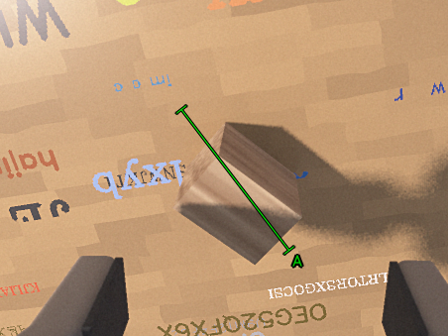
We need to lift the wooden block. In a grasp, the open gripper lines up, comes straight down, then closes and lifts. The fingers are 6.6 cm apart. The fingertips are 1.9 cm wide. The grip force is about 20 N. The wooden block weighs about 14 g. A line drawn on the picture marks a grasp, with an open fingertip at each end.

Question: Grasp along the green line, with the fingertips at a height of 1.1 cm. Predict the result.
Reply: It's held firmly, and lifts cleanly.
